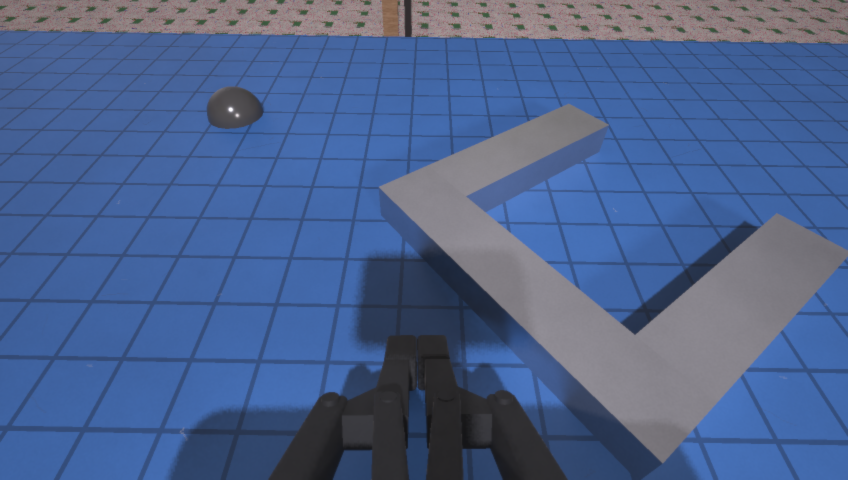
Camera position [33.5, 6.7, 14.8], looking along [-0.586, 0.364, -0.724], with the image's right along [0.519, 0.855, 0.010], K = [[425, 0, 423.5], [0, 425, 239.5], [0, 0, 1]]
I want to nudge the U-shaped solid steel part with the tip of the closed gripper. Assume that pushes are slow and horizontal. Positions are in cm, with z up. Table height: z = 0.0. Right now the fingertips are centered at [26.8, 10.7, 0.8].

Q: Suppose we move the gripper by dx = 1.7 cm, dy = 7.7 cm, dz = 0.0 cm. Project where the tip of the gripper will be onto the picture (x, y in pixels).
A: [600, 295]

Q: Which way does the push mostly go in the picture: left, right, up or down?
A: right

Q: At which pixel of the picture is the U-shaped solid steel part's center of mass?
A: [573, 244]

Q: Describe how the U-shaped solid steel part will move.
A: It slides, and turns counterclockwise by about 20° (seen from above).
